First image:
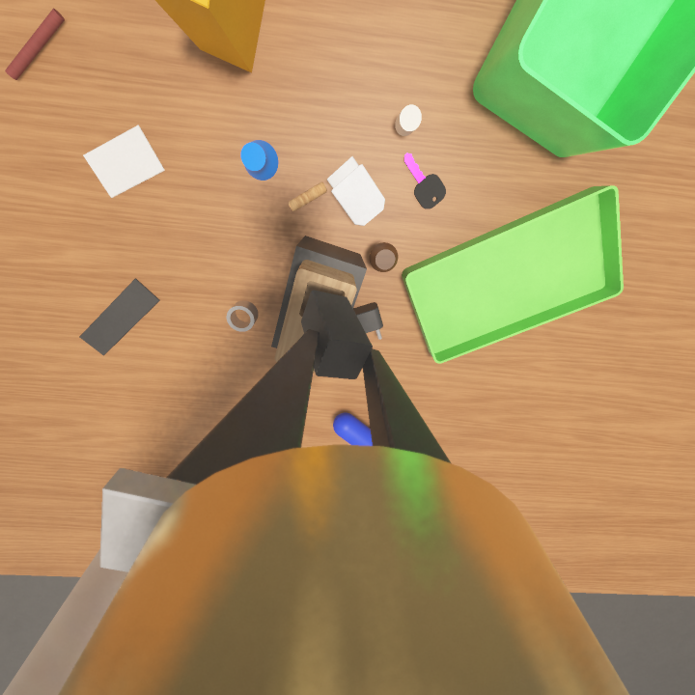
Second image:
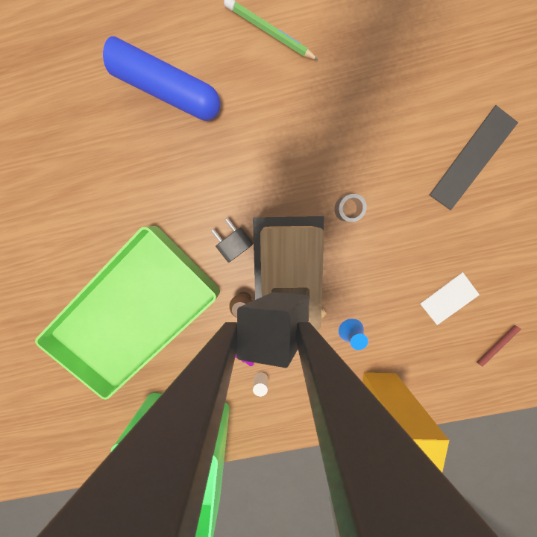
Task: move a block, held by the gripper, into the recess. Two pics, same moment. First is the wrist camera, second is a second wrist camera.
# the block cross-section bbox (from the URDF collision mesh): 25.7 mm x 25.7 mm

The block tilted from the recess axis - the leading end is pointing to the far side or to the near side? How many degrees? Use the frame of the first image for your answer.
12 degrees to the near side
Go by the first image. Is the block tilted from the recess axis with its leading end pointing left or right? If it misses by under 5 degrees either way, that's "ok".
left
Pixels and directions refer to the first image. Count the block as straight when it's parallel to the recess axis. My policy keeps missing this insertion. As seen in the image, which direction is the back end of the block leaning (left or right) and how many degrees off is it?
Right, 16 degrees
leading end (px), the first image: [324, 310]
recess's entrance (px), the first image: [321, 303]
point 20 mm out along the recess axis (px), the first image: [320, 313]
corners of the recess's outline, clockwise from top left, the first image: [308, 280], [345, 291], [334, 326], [298, 315]
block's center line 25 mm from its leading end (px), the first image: [332, 332]
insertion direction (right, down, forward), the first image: [-0.03, -0.43, 0.90]
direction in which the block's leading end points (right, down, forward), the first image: [-0.26, -0.63, 0.74]
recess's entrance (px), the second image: [290, 305]
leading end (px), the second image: [288, 312]
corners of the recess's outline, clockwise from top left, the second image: [271, 288], [309, 287], [308, 323], [271, 323]
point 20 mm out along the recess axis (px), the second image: [292, 317]
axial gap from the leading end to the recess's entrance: 12 mm
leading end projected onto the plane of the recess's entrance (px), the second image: [287, 306]
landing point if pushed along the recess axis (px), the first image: [324, 304]
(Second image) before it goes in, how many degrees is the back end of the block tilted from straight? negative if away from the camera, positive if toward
+13°
